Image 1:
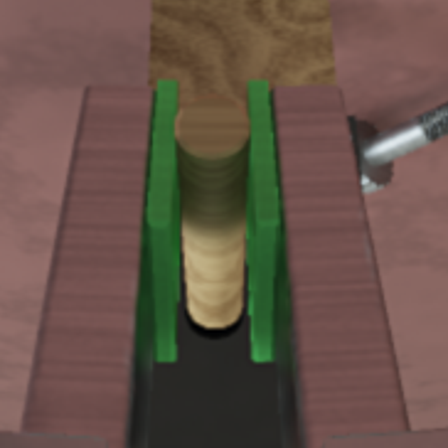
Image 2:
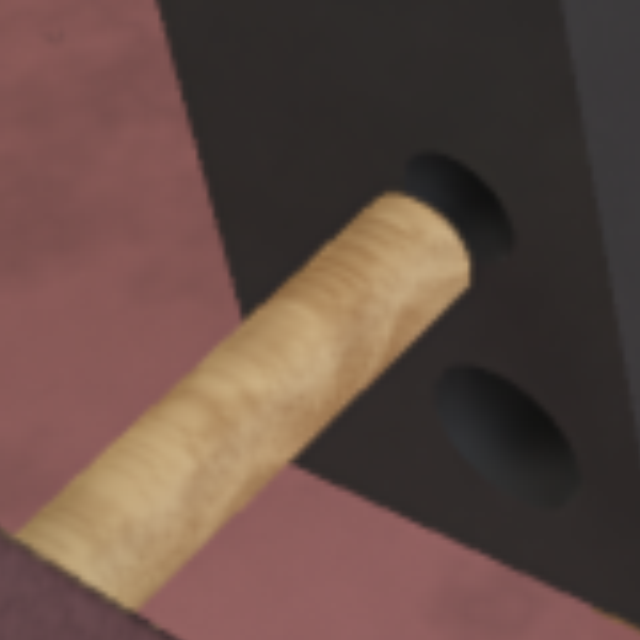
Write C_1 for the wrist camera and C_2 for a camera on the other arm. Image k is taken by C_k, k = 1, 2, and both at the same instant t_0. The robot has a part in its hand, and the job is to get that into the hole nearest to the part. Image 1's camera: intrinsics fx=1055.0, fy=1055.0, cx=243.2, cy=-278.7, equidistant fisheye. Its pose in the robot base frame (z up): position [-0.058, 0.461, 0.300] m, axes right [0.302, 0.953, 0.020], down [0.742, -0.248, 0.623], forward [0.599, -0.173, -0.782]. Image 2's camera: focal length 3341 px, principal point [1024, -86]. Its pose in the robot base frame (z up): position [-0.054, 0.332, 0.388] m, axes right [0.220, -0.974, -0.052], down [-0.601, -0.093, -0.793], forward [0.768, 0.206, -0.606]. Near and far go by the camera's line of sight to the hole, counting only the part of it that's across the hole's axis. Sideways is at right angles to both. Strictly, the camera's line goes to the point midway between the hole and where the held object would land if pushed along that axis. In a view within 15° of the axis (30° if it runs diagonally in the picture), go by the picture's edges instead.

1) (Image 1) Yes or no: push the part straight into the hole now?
Yes. It's lined up and straight, so guide it straight in.

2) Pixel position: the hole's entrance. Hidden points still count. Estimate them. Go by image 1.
[214, 312]

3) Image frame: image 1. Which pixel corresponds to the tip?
[215, 304]

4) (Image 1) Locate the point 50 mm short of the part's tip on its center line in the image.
[212, 152]

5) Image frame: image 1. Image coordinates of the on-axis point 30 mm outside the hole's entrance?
[214, 237]

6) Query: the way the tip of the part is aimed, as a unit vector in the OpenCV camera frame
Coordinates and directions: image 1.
[-0.02, 0.78, 0.62]

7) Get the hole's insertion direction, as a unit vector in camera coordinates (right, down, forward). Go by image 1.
[-0.02, 0.78, 0.62]

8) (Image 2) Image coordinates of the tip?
[425, 240]

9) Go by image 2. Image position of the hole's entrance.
[458, 208]

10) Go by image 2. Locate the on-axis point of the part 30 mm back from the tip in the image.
[93, 556]

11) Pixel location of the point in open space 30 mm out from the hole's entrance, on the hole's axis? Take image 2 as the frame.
[132, 516]

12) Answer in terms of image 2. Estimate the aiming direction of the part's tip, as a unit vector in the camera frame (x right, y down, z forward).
[0.52, -0.54, 0.66]

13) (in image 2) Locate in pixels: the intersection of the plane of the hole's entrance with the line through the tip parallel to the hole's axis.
[457, 209]

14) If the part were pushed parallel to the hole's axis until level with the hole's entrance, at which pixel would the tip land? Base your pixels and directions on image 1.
[215, 311]
